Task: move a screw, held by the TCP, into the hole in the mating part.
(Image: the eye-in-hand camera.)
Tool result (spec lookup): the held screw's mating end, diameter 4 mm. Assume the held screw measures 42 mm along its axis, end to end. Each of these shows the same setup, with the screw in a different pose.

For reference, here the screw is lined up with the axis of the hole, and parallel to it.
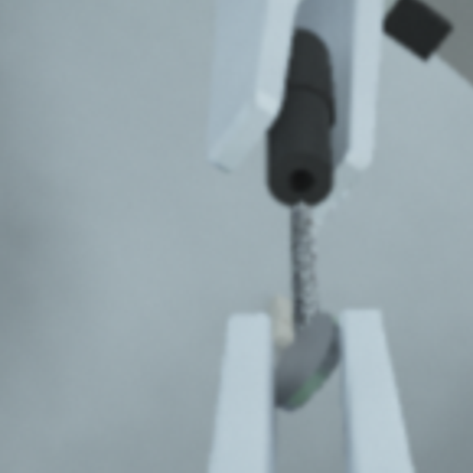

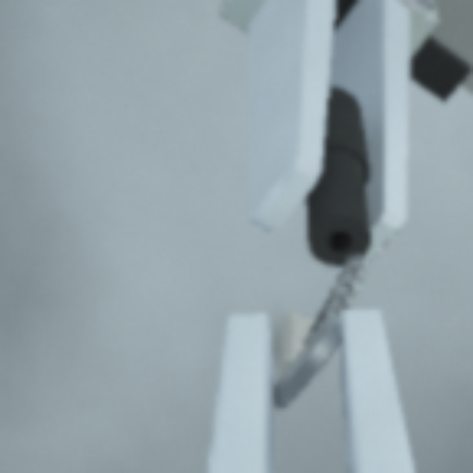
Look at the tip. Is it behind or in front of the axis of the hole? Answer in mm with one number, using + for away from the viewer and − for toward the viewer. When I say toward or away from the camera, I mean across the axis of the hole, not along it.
-4.5
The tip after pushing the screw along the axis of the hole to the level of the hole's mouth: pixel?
(352, 220)

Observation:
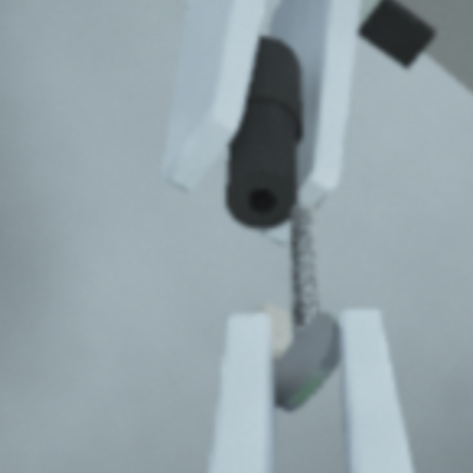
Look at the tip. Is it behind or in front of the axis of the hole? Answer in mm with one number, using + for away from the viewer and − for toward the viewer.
2.4
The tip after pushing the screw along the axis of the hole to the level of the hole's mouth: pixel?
(301, 212)

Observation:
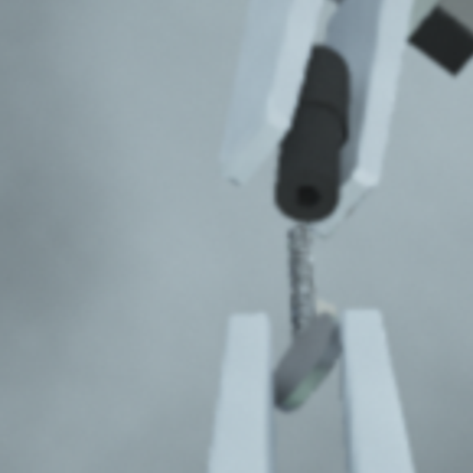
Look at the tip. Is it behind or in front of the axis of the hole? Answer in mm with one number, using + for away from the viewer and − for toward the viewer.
-0.7
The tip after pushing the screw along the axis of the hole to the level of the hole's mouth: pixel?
(302, 193)

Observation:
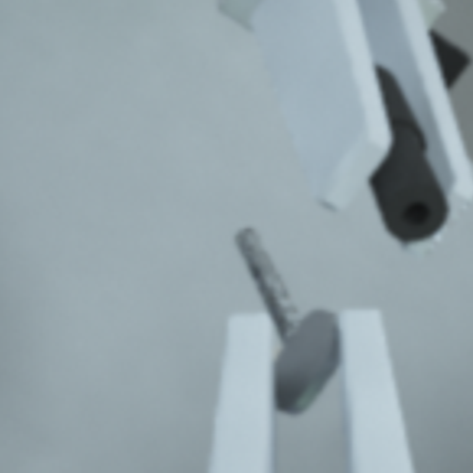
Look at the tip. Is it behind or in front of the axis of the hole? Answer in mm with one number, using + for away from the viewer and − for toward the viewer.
-6.2
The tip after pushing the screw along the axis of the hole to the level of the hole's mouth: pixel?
(245, 232)

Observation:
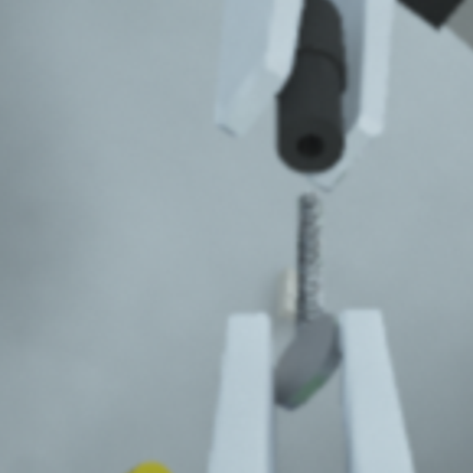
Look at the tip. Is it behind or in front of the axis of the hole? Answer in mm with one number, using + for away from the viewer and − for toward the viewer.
3.5
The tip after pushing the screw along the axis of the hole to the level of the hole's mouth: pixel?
(309, 163)

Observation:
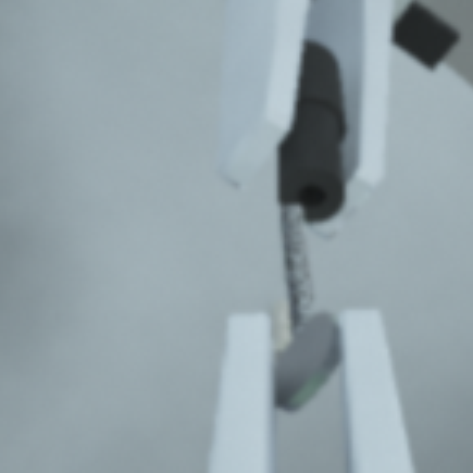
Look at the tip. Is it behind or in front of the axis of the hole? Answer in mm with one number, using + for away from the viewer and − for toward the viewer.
-1.8
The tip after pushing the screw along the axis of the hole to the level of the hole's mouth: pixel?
(290, 188)
